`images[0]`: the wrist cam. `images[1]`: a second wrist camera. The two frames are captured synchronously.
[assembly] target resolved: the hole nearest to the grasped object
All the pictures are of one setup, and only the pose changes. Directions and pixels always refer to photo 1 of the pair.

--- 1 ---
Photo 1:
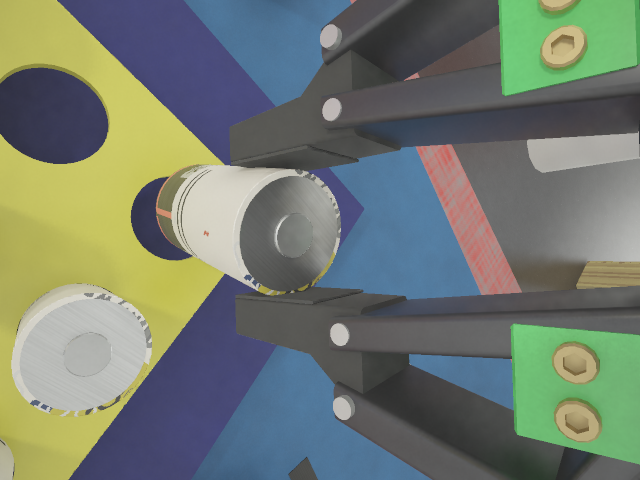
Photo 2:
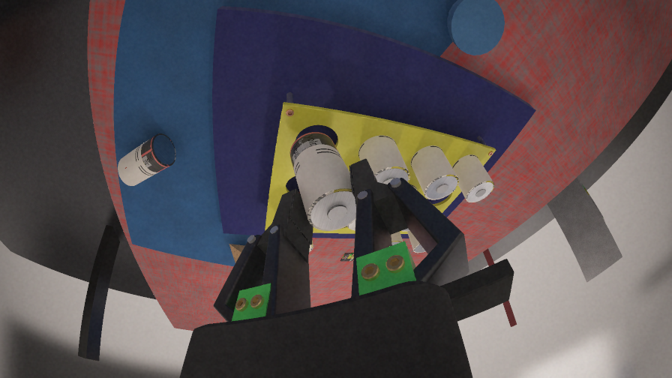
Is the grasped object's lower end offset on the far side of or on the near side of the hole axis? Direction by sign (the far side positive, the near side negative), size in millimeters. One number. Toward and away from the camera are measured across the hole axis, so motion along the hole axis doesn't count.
5.5
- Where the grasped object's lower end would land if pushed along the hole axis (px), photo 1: x=189, y=212

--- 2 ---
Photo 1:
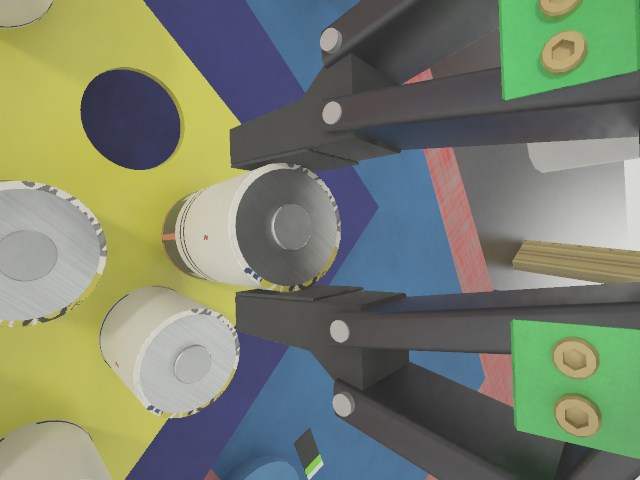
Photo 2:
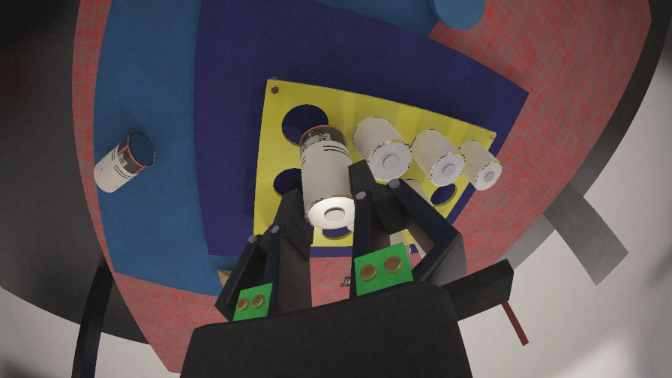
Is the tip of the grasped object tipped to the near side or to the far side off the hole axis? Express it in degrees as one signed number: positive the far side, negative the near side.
8
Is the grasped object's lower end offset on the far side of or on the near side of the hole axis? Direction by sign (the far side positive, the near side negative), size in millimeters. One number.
-14.8
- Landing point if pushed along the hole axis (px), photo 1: x=200, y=233

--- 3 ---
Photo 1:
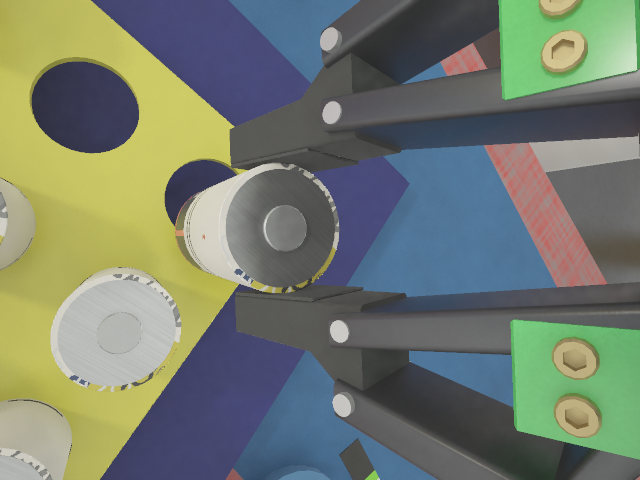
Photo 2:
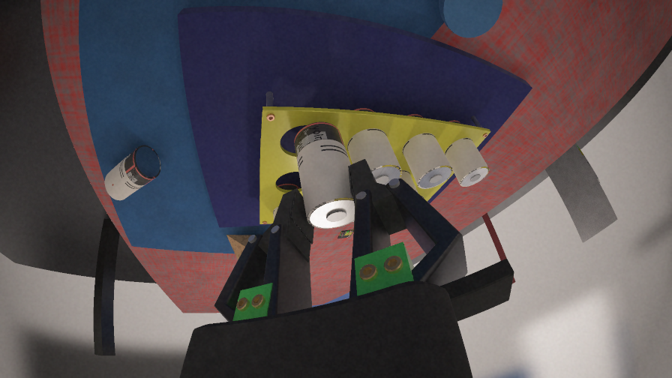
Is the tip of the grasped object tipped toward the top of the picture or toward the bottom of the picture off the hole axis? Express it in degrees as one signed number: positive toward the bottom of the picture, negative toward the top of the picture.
-1
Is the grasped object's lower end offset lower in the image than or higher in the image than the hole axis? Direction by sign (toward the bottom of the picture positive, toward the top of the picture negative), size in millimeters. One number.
12.2
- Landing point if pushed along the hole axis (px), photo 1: x=216, y=231

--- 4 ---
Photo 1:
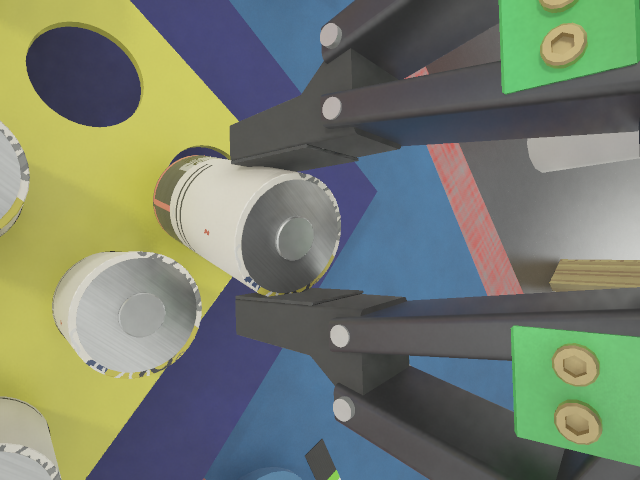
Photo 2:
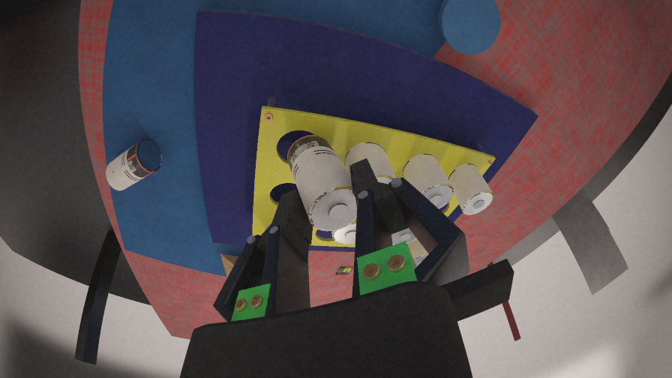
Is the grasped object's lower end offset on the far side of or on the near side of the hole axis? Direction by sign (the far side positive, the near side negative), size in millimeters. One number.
-7.0
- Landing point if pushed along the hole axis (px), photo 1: x=194, y=201
